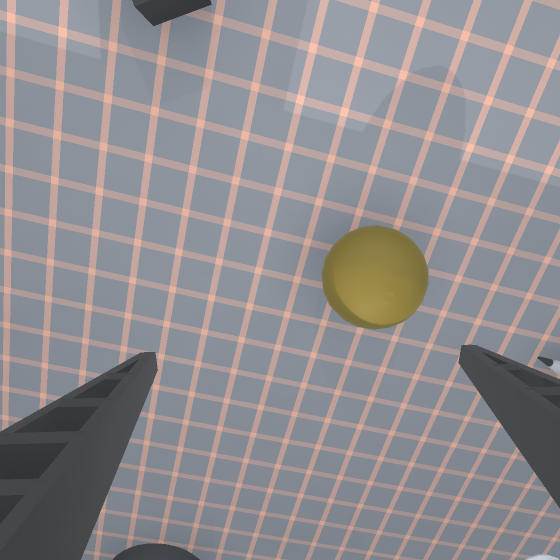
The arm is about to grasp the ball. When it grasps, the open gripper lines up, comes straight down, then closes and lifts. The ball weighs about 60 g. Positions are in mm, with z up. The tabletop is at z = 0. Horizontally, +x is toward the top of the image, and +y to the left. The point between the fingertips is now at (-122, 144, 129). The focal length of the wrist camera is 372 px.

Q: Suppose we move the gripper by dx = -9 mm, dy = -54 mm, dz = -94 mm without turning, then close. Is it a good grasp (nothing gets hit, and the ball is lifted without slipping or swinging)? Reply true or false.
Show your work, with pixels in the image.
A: Open fingertips: (308, 281) and (472, 278)
Their height above the table: 35 mm
Way in: clear.
The fingers overlap it by 23 mm from their tips.
Width at the pads: 56 mm
Once gripped, the pads press on it about 10° from head-on.
Weight: about 60 g
Center of mass: (373, 277), 2 mm horizontally from the middle of where it's gripped
The pads can hold that.
Answer: true

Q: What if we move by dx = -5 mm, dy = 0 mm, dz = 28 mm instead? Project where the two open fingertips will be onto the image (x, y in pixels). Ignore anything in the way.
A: (123, 447) and (513, 437)

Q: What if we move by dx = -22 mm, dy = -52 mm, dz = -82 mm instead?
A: (306, 313) and (477, 309)
